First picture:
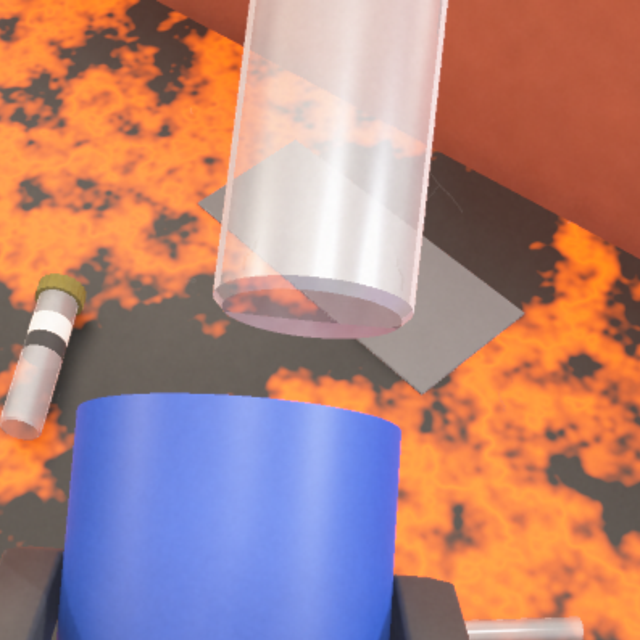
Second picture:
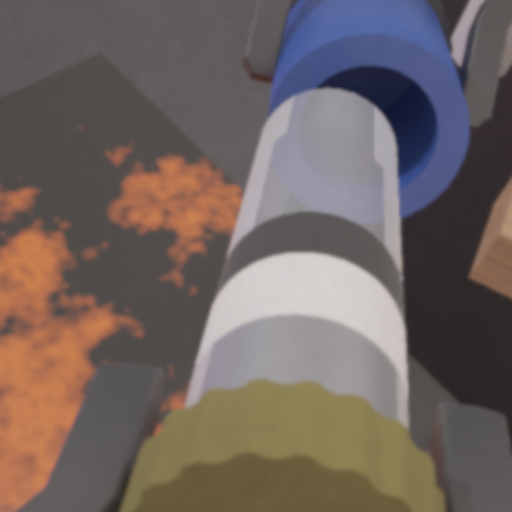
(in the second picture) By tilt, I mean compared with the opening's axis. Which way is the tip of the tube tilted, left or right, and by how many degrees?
Right, 2 degrees

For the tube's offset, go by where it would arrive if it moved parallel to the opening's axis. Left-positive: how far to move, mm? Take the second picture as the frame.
-6 mm

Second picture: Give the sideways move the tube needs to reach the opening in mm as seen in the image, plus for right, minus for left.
+6 mm

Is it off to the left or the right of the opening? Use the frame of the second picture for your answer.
left

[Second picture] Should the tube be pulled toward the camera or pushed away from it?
pushed

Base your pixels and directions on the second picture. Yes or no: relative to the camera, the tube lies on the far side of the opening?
No

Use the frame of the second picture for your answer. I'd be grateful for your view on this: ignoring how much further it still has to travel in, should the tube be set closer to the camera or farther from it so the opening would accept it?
farther
